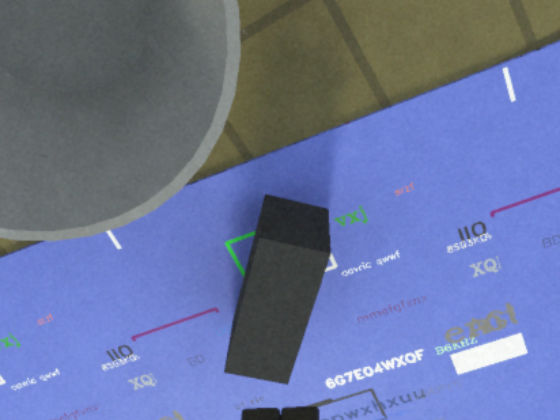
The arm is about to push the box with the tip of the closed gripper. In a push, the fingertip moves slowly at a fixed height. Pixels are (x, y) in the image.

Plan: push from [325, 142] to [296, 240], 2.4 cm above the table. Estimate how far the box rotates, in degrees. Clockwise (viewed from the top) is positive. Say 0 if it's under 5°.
0
